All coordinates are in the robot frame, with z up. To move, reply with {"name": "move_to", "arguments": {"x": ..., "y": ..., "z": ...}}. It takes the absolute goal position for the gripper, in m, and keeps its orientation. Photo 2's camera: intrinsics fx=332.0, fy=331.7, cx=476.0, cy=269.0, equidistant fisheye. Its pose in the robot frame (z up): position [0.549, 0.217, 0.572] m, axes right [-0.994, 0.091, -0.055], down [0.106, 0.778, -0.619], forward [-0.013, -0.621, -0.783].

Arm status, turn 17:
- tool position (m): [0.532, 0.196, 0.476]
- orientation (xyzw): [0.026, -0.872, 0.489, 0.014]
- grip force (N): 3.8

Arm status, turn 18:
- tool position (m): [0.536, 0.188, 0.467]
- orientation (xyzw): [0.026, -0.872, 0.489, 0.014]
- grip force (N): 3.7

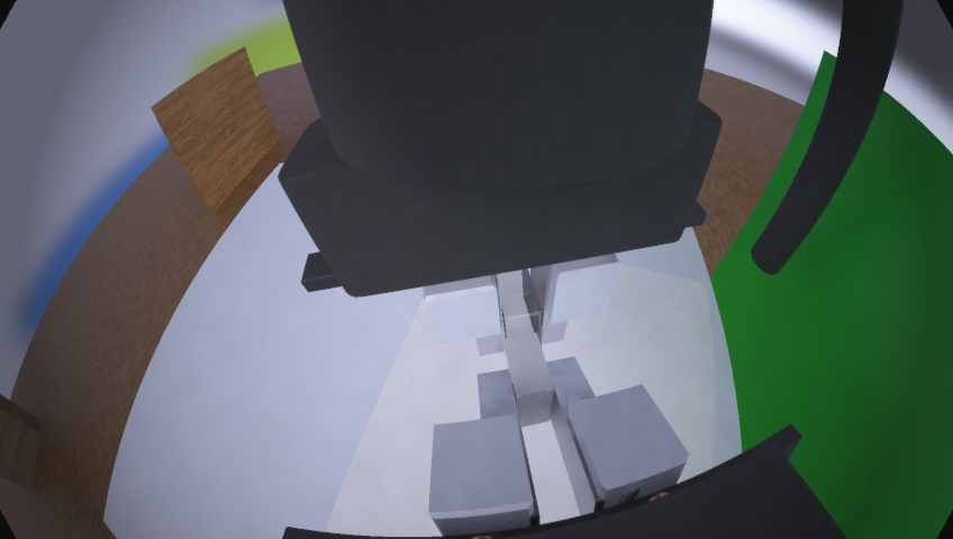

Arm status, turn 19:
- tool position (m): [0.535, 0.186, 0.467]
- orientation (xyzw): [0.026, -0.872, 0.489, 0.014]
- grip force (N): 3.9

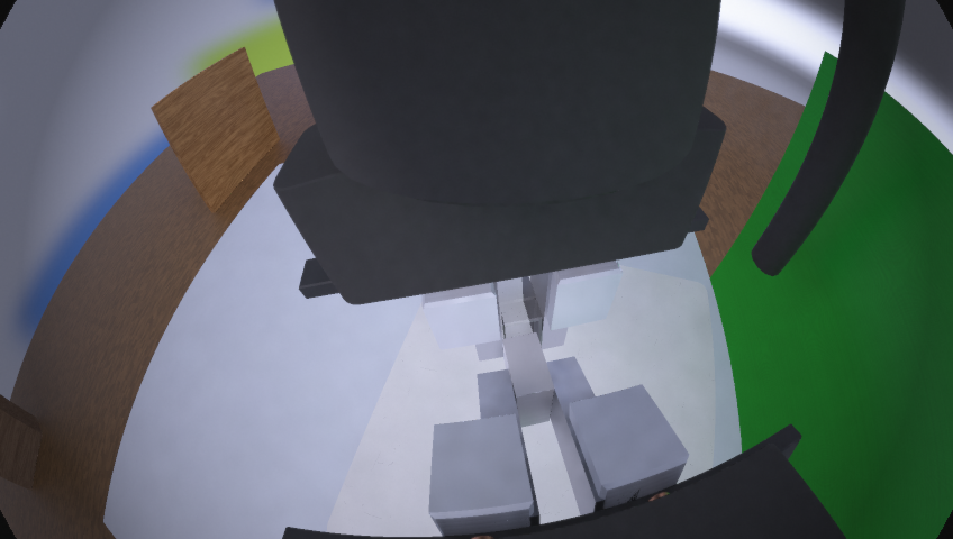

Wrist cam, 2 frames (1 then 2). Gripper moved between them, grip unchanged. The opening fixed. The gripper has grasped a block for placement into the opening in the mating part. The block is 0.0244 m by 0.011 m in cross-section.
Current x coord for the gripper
0.535 m
